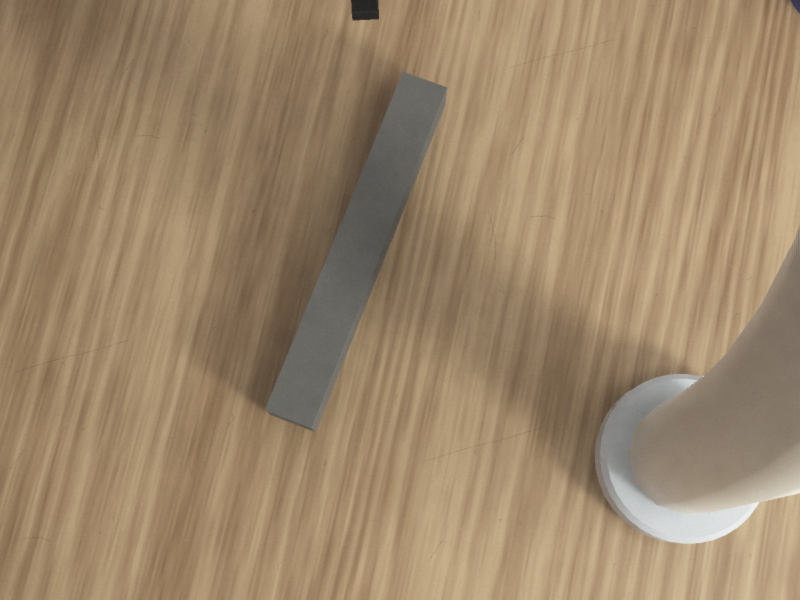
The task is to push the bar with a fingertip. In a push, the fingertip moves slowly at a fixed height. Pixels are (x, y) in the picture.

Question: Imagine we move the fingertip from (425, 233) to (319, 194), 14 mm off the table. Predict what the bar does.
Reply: It slides, and turns counterclockwise by about 30° (seen from above).
